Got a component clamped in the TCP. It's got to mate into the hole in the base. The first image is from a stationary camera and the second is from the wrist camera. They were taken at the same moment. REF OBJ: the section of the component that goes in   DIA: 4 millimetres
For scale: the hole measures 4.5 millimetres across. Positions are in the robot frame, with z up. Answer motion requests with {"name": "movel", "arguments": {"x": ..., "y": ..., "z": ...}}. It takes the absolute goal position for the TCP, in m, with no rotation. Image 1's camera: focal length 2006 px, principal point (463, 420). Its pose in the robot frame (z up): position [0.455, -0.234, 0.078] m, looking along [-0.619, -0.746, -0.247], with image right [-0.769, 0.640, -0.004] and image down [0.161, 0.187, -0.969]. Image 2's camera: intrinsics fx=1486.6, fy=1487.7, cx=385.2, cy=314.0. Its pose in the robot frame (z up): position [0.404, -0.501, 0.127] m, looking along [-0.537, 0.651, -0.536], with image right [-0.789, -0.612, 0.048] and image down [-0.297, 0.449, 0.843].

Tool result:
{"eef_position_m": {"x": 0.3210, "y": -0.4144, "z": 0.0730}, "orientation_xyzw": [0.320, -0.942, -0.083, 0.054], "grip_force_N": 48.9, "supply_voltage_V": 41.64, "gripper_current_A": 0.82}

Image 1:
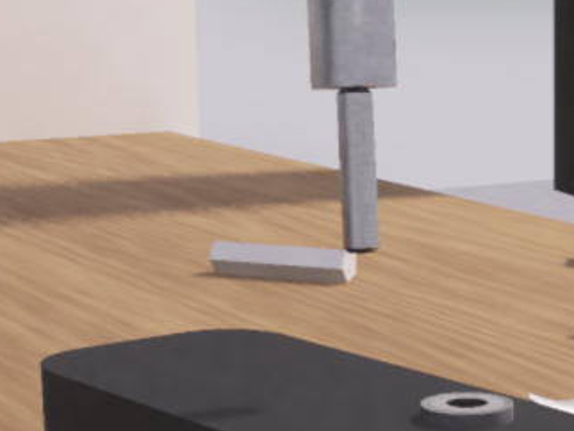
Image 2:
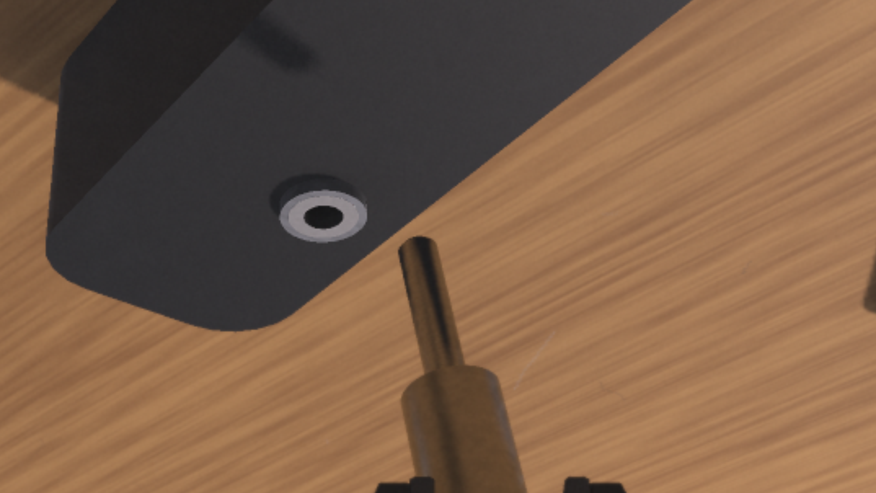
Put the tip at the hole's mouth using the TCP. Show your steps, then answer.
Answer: Now at {"x": 0.3210, "y": -0.4144, "z": 0.0730}
Move by {"x": -0.0011, "y": 0.0168, "z": -0.0141}
x: 0.3210 - 0.0011 = 0.3199
y: -0.4144 + 0.0168 = -0.3976
z: 0.0730 - 0.0141 = 0.0589
So: {"name": "movel", "arguments": {"x": 0.3199, "y": -0.3976, "z": 0.0589}}
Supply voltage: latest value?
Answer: 41.64 V
